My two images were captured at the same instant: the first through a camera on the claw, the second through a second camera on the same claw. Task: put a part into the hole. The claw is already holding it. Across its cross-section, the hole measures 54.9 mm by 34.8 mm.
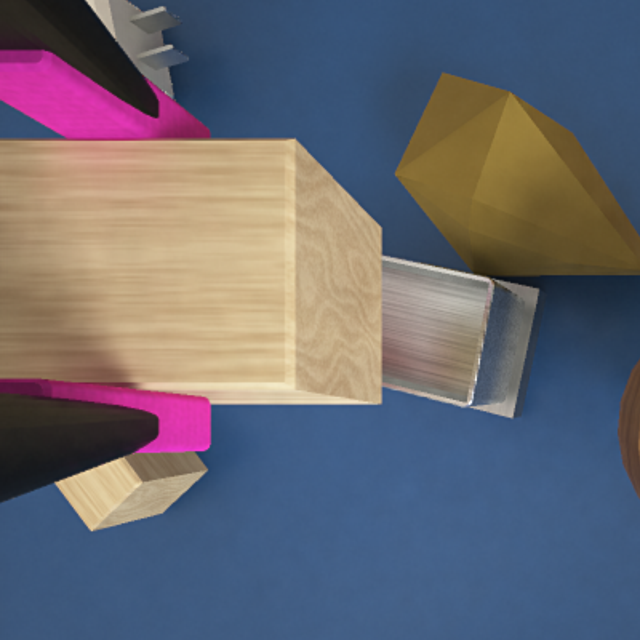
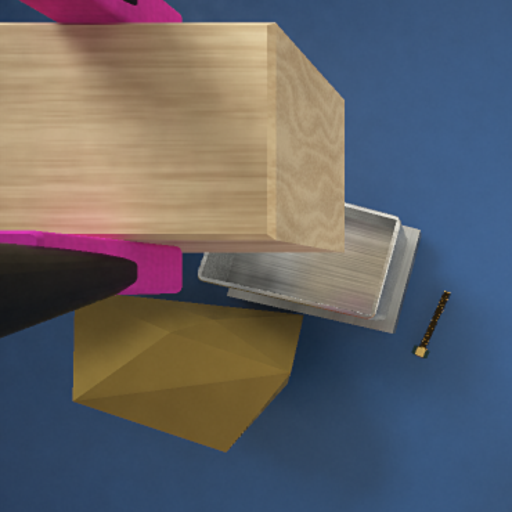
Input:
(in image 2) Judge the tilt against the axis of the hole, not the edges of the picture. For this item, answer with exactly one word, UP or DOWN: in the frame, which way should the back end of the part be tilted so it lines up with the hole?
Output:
UP

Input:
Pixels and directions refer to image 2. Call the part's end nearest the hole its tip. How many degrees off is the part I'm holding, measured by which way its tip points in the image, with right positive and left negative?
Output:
9°

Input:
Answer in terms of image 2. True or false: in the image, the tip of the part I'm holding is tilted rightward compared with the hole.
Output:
True

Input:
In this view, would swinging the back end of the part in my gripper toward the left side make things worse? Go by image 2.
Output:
Yes

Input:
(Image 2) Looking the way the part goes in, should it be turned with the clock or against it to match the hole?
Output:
With it

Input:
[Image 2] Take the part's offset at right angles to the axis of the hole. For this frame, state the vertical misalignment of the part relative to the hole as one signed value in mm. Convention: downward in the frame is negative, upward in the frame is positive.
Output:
+5.2 mm

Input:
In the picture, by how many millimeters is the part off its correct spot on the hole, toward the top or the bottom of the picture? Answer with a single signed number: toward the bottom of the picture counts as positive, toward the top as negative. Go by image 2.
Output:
-5.2 mm

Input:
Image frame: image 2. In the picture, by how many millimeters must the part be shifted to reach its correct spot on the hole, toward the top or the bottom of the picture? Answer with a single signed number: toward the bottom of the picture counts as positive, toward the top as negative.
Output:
+5.2 mm
